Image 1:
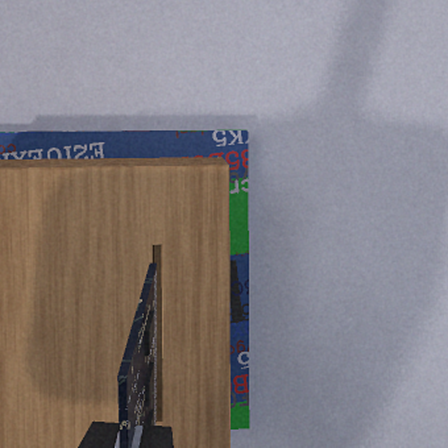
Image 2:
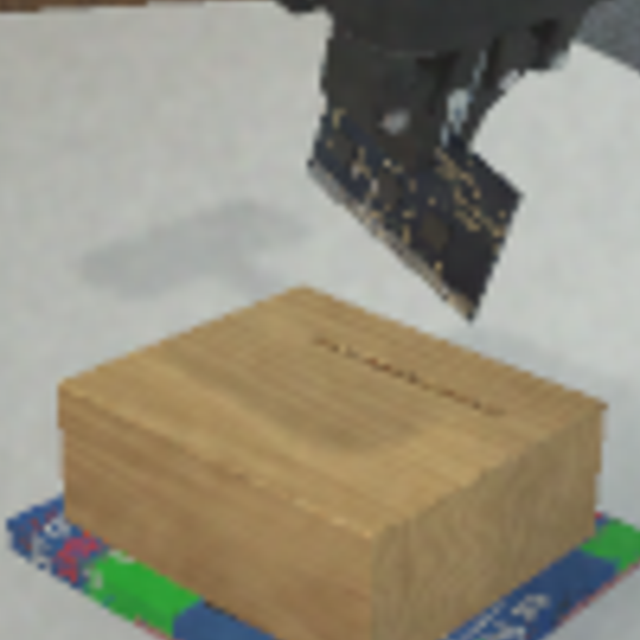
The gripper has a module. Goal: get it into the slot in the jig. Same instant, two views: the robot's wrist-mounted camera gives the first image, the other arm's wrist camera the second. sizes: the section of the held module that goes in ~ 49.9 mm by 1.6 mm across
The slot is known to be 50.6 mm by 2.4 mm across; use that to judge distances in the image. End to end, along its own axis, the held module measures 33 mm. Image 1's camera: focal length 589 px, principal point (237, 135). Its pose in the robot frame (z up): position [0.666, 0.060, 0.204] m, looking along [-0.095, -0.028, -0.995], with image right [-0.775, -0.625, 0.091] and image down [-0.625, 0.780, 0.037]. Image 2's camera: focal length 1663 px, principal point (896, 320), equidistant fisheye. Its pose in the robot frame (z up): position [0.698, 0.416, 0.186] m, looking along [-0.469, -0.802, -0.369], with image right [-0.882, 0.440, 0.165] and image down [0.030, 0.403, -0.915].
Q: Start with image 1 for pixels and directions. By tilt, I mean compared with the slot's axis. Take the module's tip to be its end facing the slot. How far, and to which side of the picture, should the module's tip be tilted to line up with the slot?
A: 4° to the left
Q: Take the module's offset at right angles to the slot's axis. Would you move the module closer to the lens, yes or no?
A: No
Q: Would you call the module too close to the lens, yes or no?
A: Yes
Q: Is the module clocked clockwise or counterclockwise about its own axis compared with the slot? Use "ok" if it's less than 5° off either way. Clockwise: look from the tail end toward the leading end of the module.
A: ok
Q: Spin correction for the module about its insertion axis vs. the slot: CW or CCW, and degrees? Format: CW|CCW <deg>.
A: CCW 3
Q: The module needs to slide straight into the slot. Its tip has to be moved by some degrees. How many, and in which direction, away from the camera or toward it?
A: 22 degrees, away from the camera.
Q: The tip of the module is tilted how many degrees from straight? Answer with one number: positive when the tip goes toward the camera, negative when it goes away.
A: +22°
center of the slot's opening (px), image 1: (157, 334)
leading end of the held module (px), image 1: (153, 349)
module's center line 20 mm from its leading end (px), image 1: (137, 420)
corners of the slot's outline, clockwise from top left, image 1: (152, 245), (161, 245), (162, 422), (154, 422)
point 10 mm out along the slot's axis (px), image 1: (156, 348)
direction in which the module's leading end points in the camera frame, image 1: [0.03, -0.39, 0.92]
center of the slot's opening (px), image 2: (403, 375)
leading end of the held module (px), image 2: (386, 245)
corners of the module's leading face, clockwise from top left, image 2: (306, 175), (312, 173), (472, 319), (467, 322)
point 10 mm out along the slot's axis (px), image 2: (405, 330)
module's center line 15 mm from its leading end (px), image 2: (405, 188)
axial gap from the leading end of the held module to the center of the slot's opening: 26.4 mm
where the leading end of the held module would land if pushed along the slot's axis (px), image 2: (380, 365)
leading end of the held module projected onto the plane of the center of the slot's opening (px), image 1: (158, 312)
